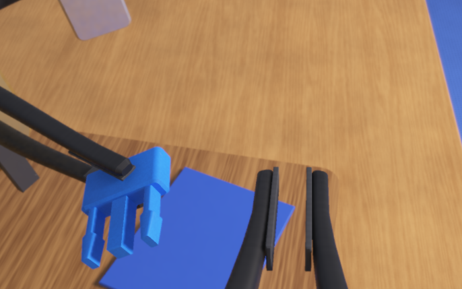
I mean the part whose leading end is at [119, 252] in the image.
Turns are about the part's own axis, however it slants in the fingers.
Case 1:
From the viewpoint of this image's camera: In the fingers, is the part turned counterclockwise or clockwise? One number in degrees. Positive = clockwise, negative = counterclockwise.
-15

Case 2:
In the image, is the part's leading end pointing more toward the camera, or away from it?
Toward

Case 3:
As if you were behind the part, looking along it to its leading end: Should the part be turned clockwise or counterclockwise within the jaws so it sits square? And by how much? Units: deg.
15° counterclockwise

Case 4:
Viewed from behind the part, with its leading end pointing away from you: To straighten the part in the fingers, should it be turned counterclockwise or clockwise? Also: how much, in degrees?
15° counterclockwise

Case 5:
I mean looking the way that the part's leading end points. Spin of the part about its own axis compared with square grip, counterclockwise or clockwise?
Clockwise
